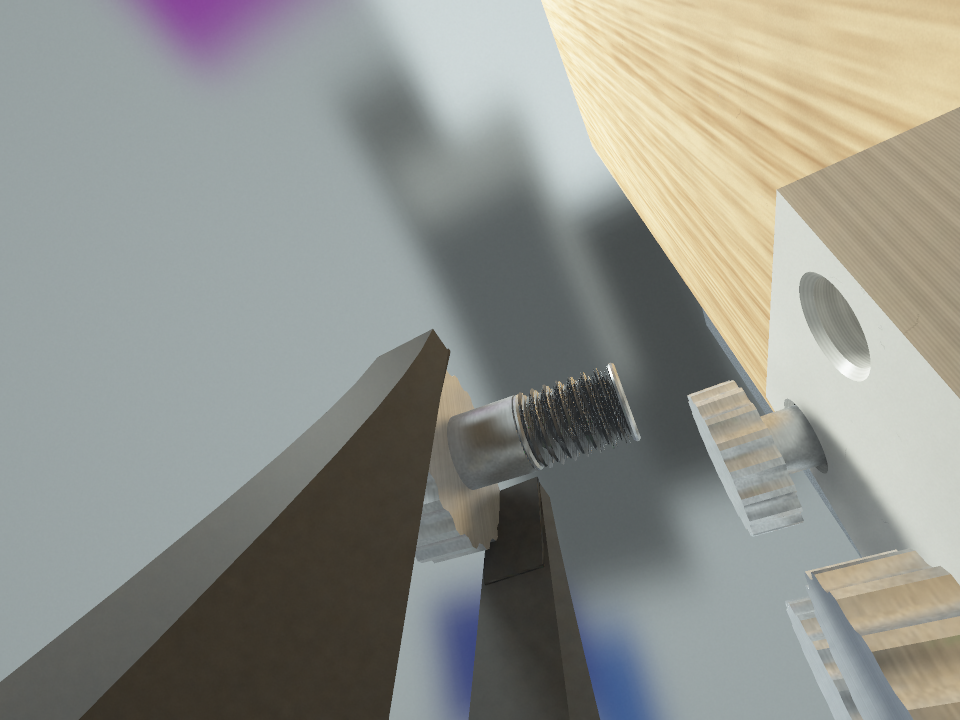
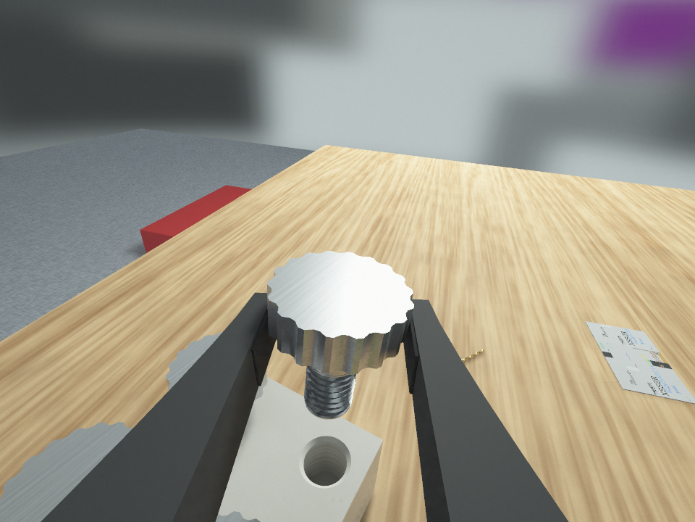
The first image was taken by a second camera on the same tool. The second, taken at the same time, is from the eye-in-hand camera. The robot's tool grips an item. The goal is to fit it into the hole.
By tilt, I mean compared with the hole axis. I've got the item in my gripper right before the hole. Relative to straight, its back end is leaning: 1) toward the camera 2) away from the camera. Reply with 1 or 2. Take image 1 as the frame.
1

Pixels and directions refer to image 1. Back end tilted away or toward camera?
toward

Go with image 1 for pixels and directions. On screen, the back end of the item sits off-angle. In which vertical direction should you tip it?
Down
